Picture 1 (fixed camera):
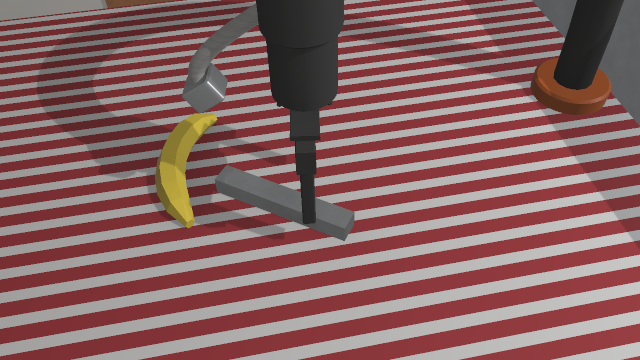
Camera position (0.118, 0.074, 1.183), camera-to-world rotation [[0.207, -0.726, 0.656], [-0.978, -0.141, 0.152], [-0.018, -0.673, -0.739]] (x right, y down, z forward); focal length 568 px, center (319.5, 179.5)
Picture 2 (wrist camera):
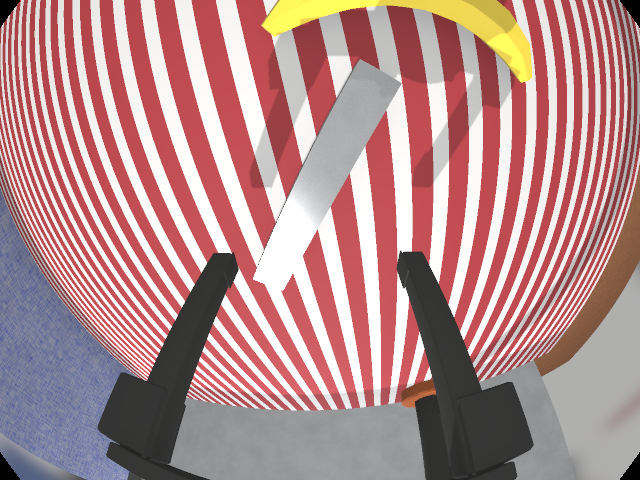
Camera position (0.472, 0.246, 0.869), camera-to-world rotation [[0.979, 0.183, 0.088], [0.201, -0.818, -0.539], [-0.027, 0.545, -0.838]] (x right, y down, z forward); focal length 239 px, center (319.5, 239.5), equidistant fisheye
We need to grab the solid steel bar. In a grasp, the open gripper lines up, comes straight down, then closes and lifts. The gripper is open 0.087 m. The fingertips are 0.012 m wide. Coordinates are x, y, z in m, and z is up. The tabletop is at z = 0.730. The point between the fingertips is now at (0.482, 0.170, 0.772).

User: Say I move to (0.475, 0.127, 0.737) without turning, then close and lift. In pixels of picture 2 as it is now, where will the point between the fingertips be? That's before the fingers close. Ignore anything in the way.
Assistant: (296, 275)

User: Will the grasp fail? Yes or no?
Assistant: Yes

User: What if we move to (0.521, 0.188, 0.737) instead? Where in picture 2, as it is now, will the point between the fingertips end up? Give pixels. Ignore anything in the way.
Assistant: (383, 214)

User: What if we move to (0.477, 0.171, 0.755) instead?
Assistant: (308, 239)

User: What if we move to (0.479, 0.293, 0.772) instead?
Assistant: (370, 2)

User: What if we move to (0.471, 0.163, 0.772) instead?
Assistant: (292, 266)
